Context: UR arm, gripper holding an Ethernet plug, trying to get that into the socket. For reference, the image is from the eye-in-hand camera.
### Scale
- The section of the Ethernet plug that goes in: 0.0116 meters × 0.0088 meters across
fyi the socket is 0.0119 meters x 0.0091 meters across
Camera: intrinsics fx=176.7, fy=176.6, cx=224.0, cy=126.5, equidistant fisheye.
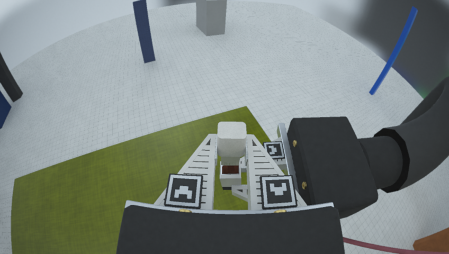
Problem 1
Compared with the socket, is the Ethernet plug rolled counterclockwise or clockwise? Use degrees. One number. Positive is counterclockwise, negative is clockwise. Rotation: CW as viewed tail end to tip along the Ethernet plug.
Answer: 0

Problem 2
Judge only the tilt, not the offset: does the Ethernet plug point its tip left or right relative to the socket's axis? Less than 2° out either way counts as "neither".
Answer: left

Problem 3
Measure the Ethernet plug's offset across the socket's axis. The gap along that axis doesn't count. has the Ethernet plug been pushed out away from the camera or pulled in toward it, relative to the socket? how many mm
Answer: pushed out away from the camera, 1.8 mm
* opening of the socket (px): (230, 169)
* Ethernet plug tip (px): (230, 161)
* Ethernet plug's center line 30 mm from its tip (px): (231, 133)
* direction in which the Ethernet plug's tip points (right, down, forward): [-0.01, 0.65, 0.76]
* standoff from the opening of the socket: 8.8 mm
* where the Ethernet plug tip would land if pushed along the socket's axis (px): (230, 167)
